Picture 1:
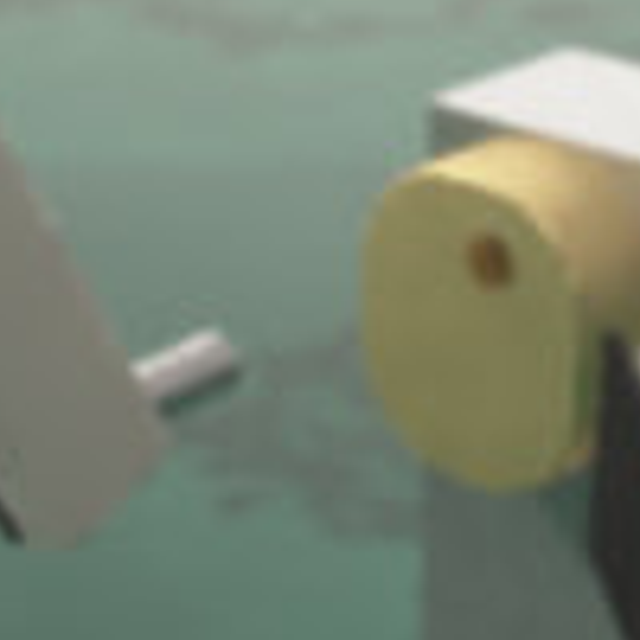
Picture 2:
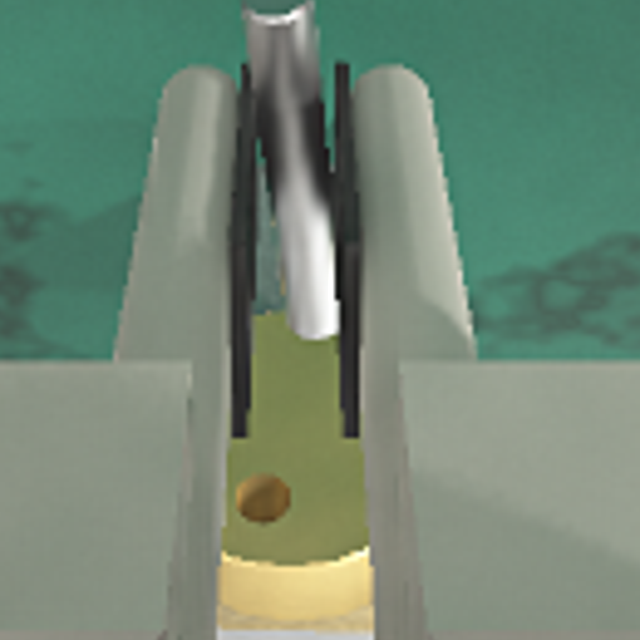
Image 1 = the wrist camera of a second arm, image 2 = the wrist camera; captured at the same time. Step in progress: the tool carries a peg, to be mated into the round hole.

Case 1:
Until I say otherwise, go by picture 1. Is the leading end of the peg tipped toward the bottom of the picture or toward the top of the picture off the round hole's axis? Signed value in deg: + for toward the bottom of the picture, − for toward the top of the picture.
-2
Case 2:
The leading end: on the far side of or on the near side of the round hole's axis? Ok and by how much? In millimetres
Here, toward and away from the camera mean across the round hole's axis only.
7 mm to the far side
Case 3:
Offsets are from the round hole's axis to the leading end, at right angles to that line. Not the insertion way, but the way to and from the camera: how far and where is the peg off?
7 mm too far from the camera
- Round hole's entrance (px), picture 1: [490, 262]
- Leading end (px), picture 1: [222, 361]
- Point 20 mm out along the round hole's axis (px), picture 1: [344, 324]
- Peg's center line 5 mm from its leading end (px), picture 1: [183, 380]
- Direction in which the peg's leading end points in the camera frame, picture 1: [0.71, -0.35, 0.61]
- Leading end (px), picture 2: [315, 316]
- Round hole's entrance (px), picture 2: [263, 498]
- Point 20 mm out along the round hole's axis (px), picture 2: [251, 393]
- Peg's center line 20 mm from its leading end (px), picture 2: [298, 175]
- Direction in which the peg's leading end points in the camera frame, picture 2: [0.08, 0.67, 0.74]
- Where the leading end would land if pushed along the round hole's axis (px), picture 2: [325, 477]
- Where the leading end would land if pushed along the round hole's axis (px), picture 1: [438, 271]
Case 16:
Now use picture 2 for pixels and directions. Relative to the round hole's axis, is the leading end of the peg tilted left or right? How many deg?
2° right
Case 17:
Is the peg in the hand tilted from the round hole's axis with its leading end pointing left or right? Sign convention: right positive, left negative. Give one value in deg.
2
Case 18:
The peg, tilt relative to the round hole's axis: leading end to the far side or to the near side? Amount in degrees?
1° to the near side
